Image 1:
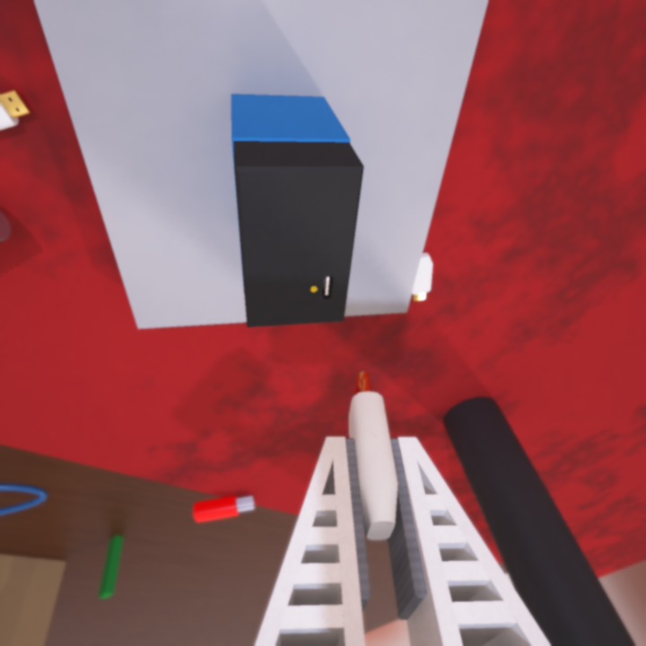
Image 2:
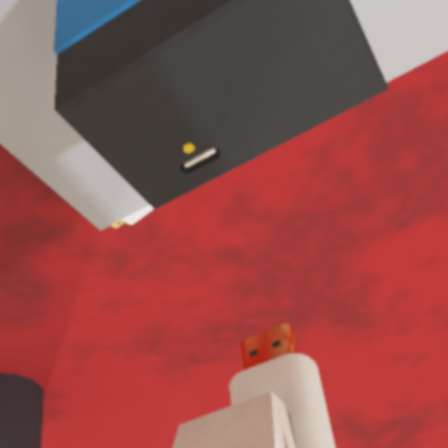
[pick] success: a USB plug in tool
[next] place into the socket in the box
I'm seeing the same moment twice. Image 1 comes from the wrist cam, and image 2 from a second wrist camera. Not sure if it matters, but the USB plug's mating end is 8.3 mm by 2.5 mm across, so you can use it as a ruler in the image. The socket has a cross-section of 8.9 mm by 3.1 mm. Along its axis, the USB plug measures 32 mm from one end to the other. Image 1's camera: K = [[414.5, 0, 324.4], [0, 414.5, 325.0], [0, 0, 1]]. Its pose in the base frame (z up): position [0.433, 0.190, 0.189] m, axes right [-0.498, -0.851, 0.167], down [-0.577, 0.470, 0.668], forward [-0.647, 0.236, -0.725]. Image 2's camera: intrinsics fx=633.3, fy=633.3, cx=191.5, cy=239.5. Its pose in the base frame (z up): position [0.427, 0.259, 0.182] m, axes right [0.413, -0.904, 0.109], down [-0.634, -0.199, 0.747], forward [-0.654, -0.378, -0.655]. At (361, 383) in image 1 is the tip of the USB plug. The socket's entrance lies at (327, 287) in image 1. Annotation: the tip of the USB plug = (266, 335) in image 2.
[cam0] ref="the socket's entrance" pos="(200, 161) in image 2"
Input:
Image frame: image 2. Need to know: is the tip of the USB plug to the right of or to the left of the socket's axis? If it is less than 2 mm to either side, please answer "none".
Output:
right
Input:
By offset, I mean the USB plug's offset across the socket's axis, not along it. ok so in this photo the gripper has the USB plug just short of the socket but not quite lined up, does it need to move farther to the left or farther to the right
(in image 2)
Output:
farther to the left
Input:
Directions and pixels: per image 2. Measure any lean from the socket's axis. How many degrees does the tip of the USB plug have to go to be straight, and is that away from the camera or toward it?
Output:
7°, toward the camera
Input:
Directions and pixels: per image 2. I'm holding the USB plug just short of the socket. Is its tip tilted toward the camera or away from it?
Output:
Away from the camera.
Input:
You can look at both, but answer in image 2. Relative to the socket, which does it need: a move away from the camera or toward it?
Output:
away
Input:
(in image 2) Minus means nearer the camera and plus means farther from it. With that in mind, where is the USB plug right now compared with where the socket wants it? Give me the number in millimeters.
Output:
-2 mm
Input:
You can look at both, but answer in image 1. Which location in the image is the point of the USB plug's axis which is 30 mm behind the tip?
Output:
(379, 520)
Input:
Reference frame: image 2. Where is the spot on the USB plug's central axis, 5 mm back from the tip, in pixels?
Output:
(270, 362)
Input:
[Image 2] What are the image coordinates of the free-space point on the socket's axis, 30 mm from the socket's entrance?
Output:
(221, 282)
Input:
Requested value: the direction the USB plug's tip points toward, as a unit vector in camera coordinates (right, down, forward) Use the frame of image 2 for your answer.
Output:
[-0.04, -0.67, 0.74]
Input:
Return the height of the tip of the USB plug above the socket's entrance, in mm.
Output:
43 mm
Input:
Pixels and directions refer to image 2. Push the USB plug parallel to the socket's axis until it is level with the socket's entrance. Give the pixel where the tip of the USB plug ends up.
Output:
(224, 146)
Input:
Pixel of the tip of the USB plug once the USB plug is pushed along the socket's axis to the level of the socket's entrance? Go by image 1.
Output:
(328, 272)
